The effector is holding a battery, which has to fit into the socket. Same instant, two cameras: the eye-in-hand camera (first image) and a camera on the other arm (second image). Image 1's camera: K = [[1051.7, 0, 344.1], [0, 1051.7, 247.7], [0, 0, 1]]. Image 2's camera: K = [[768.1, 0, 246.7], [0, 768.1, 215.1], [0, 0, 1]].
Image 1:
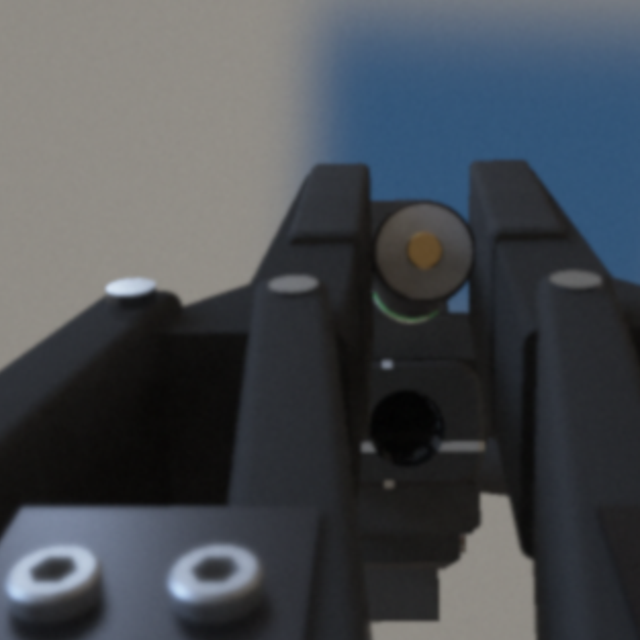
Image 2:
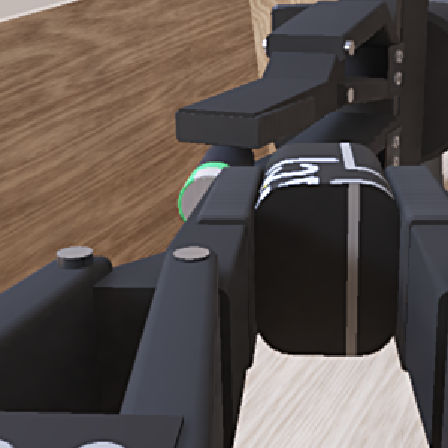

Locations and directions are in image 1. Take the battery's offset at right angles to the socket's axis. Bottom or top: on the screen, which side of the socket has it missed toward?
top

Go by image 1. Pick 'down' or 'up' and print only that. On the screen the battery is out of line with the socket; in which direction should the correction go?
down
